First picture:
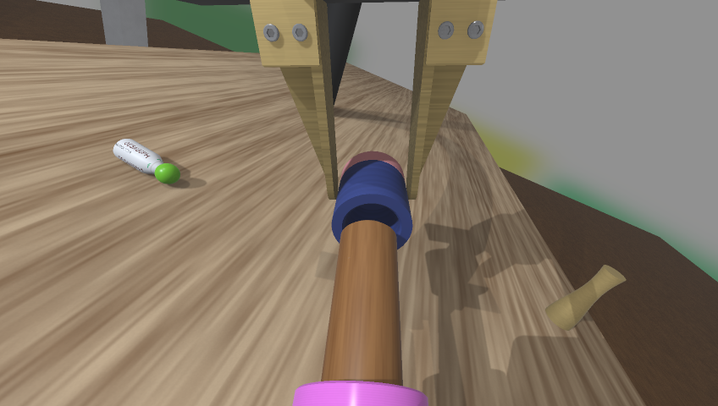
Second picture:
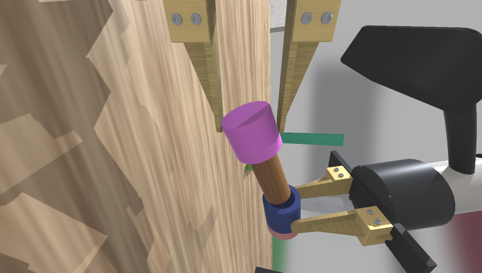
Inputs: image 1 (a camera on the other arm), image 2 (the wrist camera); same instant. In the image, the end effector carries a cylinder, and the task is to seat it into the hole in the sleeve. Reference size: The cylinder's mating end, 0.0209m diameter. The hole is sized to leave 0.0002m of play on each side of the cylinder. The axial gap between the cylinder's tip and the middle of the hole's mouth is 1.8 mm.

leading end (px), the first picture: (368,234)
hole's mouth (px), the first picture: (371,227)
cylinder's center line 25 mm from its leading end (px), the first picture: (365,297)
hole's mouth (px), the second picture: (280,197)
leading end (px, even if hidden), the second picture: (278,195)
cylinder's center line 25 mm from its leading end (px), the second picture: (269,173)
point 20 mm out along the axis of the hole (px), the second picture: (279,179)
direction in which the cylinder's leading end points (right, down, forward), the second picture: [0.36, 0.79, 0.50]
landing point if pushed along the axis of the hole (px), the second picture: (278,196)
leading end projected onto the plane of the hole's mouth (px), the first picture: (368,231)
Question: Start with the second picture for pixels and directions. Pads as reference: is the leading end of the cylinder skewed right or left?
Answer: right
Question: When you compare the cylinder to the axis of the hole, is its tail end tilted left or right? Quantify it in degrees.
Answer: 11° left
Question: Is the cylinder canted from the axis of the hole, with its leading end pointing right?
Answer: yes
